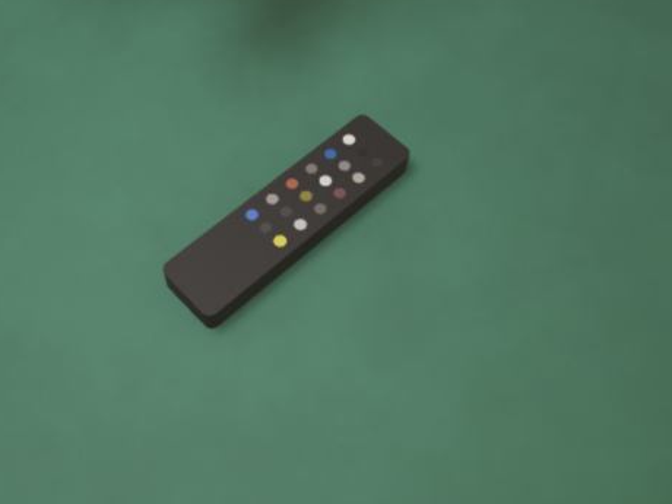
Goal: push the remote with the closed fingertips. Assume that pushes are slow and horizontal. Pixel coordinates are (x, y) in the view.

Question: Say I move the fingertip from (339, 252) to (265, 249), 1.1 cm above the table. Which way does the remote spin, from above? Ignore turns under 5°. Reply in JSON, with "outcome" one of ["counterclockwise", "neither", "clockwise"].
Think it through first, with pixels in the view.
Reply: In the view, it goes mostly left.
The center of mass is at (291, 215).
The push's line passes below the center of mass.
Pushing left, below the center of mass, turns it clockwise.
Answer: {"outcome": "clockwise"}
